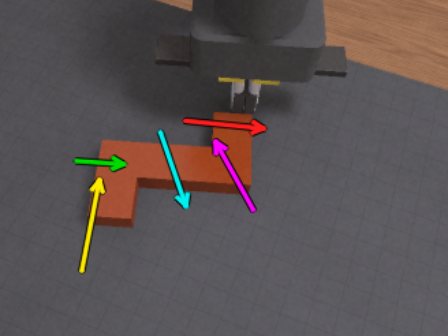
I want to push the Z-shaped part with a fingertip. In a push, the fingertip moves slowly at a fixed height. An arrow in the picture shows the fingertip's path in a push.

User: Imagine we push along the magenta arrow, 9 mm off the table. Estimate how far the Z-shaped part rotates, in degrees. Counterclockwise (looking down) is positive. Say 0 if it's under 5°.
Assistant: 40
